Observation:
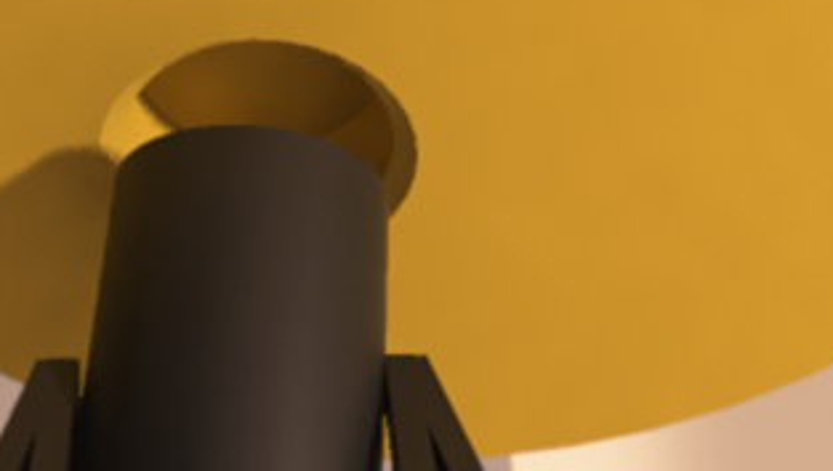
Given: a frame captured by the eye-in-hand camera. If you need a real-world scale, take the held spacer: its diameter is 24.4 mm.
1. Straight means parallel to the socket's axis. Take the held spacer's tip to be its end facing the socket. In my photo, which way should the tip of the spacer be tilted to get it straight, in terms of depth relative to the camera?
Away from the camera
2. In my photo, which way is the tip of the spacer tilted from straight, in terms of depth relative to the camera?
Toward the camera
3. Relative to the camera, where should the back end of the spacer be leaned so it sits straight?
Toward the camera
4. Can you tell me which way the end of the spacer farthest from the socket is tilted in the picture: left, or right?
Left
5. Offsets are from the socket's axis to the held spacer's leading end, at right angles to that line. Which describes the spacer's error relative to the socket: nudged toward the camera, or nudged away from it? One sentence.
It's nudged away from the camera.
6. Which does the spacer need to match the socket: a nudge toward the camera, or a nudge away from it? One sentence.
It needs a nudge toward the camera.
